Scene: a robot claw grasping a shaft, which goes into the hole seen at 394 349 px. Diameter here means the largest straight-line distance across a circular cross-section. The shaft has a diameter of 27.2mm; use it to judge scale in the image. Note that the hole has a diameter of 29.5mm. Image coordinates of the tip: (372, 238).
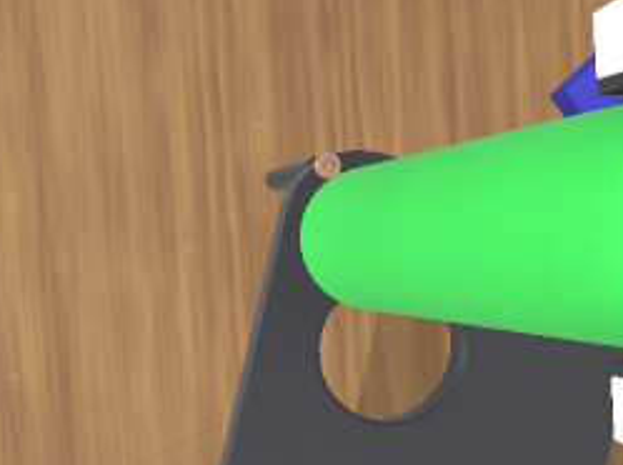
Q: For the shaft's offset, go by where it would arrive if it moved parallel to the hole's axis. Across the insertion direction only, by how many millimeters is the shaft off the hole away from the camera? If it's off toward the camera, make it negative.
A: -9.9 mm
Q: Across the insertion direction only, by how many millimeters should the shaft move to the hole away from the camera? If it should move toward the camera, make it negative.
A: +9.9 mm
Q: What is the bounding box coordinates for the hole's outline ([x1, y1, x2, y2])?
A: [321, 277, 462, 421]
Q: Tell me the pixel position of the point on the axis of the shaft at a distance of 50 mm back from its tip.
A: (470, 234)
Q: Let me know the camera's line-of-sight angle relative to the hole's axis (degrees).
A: 18°
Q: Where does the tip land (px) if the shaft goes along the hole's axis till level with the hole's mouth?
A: (356, 239)
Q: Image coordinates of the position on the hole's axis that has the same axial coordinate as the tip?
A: (411, 353)
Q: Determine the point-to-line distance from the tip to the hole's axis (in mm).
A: 23.5 mm
